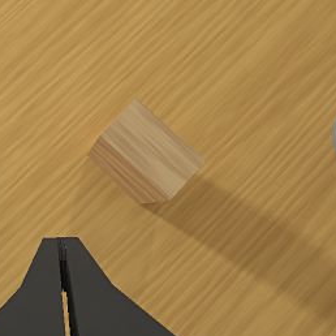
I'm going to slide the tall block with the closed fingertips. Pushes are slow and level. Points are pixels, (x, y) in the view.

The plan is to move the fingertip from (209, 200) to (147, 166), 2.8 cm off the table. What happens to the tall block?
It slides along with almost no turn.
